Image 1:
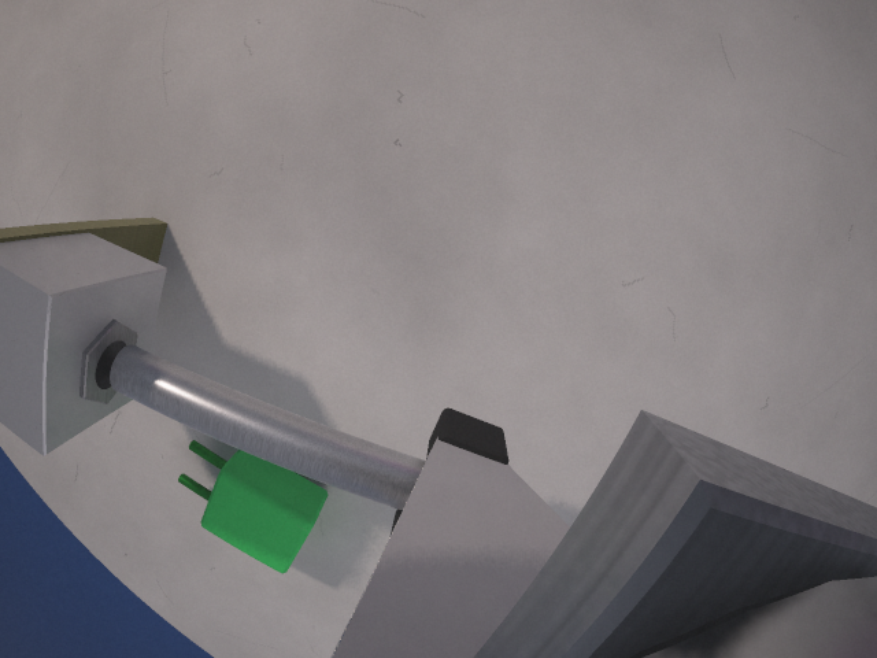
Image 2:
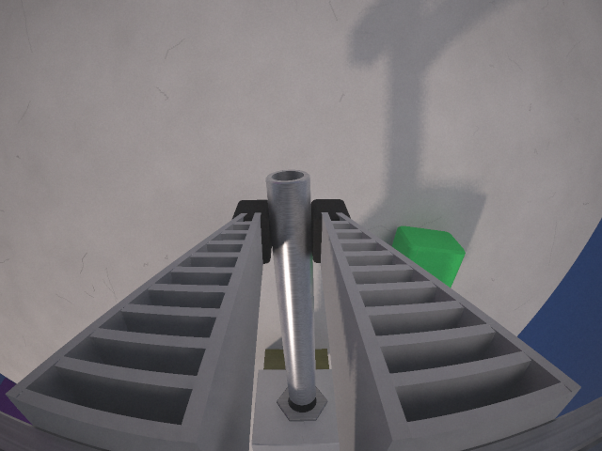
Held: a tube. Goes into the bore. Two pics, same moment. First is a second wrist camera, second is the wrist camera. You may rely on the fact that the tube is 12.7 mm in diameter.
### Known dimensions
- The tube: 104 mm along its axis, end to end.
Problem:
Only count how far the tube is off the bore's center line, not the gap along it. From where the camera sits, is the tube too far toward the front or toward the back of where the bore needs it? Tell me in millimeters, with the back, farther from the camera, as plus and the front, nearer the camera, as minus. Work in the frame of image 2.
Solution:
+2 mm
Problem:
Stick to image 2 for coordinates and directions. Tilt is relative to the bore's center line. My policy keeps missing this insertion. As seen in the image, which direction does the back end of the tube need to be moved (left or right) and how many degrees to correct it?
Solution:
Right, 3 degrees
